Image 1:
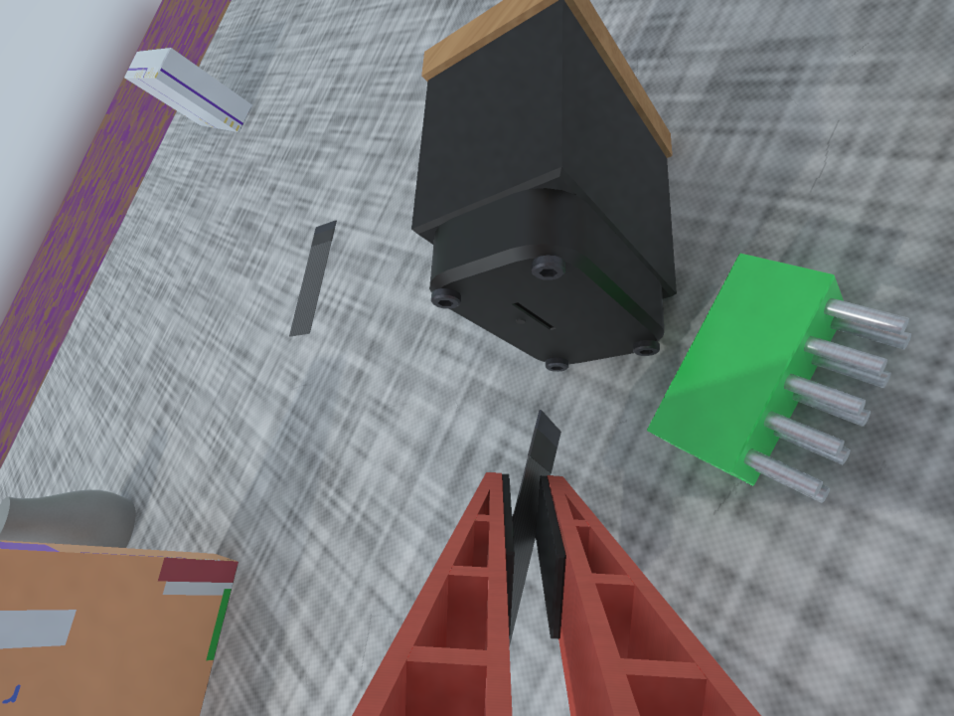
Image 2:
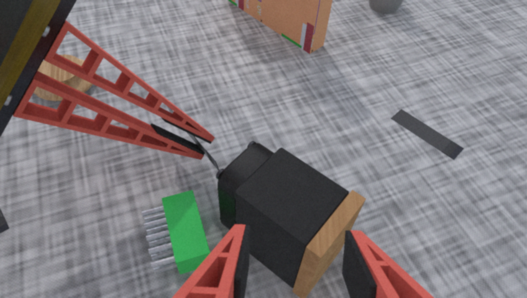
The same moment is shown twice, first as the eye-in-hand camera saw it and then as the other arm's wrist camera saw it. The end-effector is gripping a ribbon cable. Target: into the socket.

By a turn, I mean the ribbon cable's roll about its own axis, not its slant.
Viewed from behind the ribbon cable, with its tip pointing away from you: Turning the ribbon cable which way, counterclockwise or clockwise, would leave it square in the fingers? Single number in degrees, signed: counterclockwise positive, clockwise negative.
-24

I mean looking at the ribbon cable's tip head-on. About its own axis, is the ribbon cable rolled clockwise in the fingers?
yes

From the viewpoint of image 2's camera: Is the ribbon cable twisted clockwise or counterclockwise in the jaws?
clockwise
